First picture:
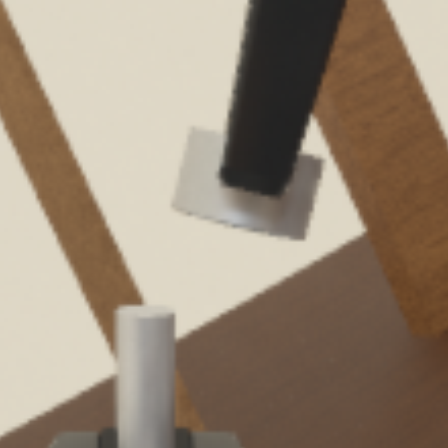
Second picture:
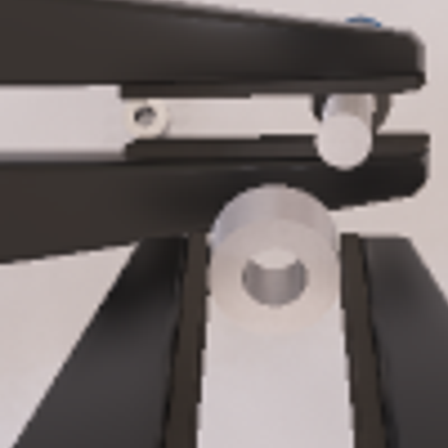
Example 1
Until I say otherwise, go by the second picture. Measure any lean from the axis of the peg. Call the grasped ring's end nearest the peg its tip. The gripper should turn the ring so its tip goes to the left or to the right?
So the tip goes to the right.

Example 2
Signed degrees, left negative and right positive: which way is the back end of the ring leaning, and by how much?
+4.6°

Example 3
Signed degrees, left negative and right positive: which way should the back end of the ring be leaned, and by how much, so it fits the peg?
-4.6°

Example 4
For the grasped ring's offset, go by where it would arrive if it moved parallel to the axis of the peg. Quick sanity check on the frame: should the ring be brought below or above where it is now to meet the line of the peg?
Above

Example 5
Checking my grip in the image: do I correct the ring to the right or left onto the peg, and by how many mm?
Right, 6.9 mm

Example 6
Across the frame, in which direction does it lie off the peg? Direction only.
left

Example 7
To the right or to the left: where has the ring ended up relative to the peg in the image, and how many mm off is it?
To the left, 6.9 mm

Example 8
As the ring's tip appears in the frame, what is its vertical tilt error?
Tip tilted up

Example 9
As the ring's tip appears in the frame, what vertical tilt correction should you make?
Tip tilted down

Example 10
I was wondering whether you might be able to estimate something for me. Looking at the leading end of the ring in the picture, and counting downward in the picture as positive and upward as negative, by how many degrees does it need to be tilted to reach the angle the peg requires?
+13.4°
